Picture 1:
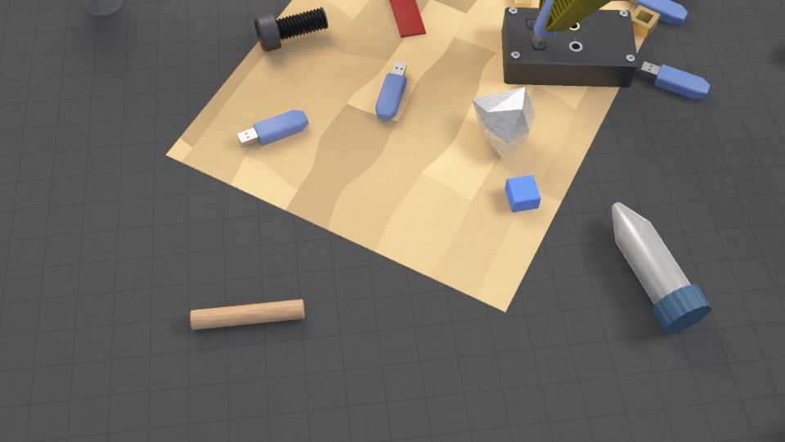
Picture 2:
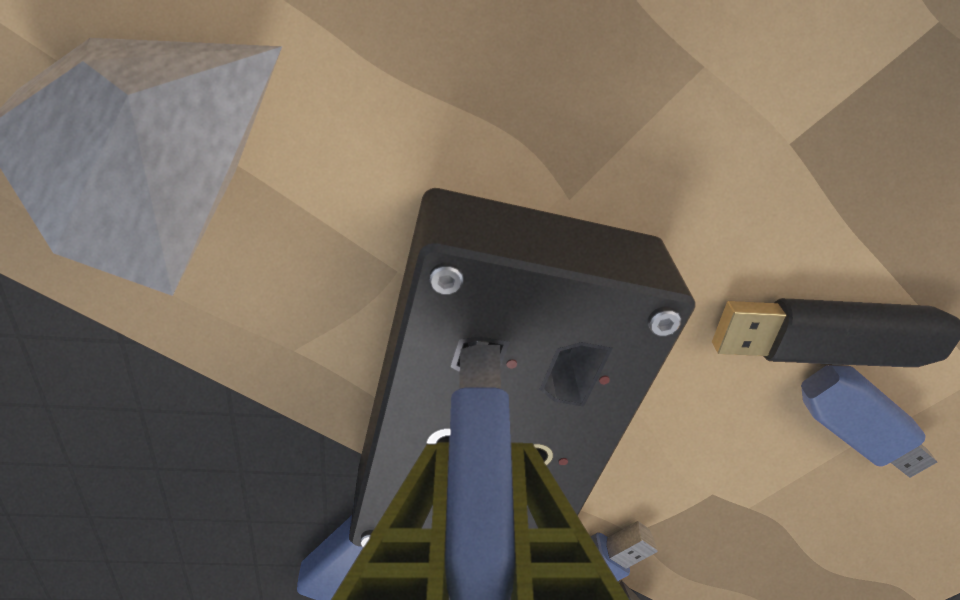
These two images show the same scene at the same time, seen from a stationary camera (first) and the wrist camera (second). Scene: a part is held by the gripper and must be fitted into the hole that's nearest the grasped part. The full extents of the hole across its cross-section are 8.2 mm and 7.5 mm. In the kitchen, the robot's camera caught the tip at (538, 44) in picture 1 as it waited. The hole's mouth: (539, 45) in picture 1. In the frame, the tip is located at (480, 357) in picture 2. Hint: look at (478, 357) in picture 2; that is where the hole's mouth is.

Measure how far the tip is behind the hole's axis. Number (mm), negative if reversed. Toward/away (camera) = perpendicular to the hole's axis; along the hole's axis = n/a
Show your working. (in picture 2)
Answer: Picture 2: tip at (480, 357), hole at (478, 357)
Picture 1: tip at (538, 44), hole at (539, 45)
Let g be the gap along the axis, d the offset away from picture 2's camera, and s the offset to the right in picture 2
s ≈ 0.2 mm
In picture 2 it looks 0.1 mm out along the axis: 0.65 g + 0.76 d = 0.1
In picture 1 it looks -0.6 mm across the axis (right is positive): 0.87 d - 0.5 s = -0.6
Solving: g = 0.8 mm, d = -0.6 mm
Answer: -0.6
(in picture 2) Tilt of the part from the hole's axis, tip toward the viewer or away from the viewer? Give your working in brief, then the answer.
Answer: If it were straight, the part would be seen about 41° from end-on
It's seen about 51° from end-on
Its tail end leans 51 - 41 = 10° away from the viewer, so its tip points toward the viewer
Answer: toward
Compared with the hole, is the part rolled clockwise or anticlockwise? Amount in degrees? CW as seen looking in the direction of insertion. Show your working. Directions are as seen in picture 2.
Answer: Across its tip, its midline runs from (460, 357) to (499, 357)
Matched to the hole, that would run from (461, 354) to (498, 361)
So it's rolled about 15° anticlockwise
Answer: 15° anticlockwise
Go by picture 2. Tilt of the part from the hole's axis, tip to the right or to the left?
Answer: right
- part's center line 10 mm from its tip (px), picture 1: (543, 34)
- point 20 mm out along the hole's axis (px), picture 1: (543, 24)
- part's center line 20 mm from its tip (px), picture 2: (480, 450)
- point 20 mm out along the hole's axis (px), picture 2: (483, 436)
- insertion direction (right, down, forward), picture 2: [-0.04, -0.58, 0.81]
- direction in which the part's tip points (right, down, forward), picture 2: [0.00, -0.71, 0.70]
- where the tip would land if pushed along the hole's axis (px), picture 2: (479, 355)
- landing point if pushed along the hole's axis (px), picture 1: (538, 45)
